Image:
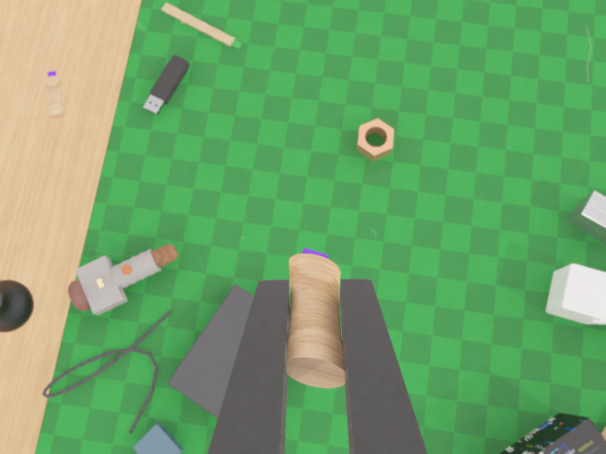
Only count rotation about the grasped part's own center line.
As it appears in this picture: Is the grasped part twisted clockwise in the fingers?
Yes
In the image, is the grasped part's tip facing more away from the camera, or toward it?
Away
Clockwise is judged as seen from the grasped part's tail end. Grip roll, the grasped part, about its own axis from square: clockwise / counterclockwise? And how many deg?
21° clockwise
